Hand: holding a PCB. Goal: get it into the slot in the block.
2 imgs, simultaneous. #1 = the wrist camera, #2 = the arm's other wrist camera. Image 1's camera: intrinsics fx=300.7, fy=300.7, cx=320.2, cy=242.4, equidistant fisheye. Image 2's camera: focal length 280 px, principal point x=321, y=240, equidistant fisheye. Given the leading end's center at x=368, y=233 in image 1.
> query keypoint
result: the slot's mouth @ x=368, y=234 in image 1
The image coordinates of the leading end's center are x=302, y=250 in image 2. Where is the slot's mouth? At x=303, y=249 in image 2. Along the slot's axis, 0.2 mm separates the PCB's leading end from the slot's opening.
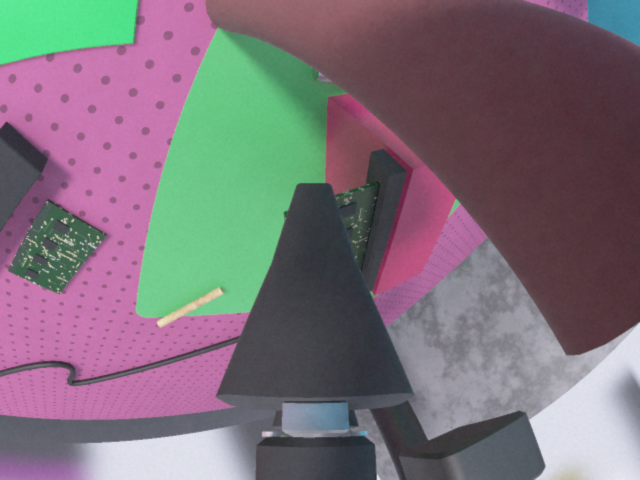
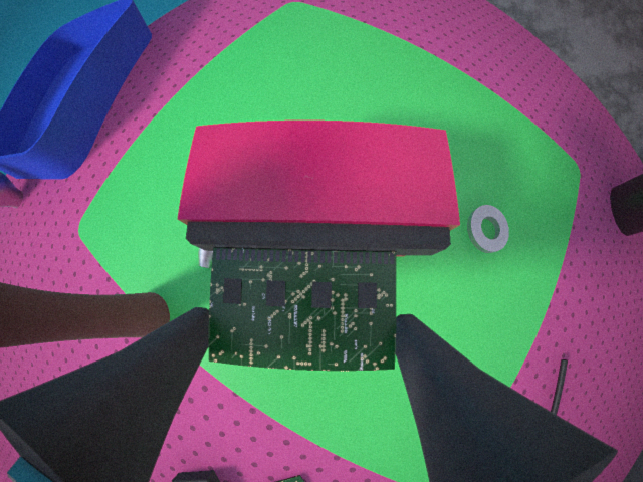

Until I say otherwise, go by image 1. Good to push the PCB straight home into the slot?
Yes. It's lined up and straight, so push it straight in.
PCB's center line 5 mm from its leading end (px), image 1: x=358, y=237
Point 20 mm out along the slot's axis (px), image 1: x=328, y=249
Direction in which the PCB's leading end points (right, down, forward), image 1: [0.89, -0.34, 0.29]
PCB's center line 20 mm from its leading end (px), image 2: x=300, y=313
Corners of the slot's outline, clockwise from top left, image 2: x=213, y=246, x=396, y=250, x=394, y=251, x=216, y=247
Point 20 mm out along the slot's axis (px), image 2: x=301, y=313
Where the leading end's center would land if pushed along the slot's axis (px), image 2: x=302, y=249
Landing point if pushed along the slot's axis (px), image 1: x=368, y=233
